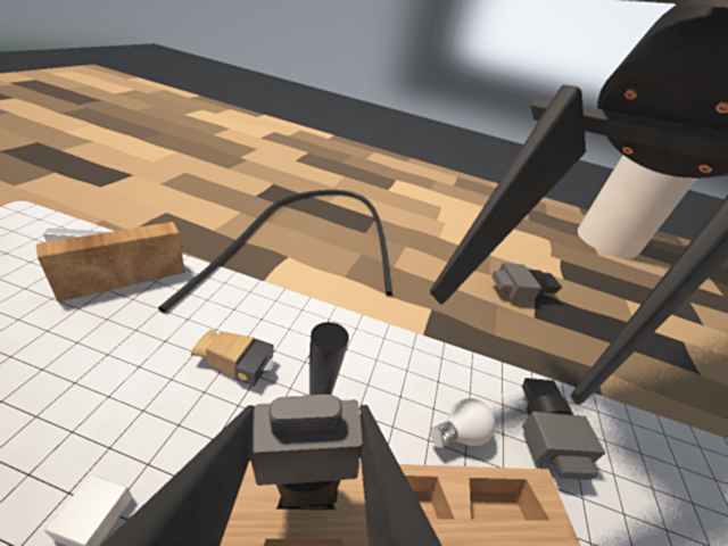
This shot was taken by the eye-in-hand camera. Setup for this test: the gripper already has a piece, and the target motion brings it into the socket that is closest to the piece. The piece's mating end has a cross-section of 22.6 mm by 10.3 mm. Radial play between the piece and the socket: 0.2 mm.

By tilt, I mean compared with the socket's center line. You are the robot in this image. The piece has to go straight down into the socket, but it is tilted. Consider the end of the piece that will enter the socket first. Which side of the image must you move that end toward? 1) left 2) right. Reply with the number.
1
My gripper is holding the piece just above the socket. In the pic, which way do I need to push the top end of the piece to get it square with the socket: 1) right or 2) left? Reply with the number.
1
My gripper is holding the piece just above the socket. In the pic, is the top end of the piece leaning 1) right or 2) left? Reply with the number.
2
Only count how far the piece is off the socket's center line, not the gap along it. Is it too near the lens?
Yes
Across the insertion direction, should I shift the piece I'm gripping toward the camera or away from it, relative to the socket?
I should shift it away from the camera.
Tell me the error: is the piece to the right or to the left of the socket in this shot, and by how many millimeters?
To the right, 1.1 millimeters
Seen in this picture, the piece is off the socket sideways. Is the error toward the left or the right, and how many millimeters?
Toward the right, 1.1 mm
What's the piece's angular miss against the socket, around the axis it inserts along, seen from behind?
3 degrees counterclockwise
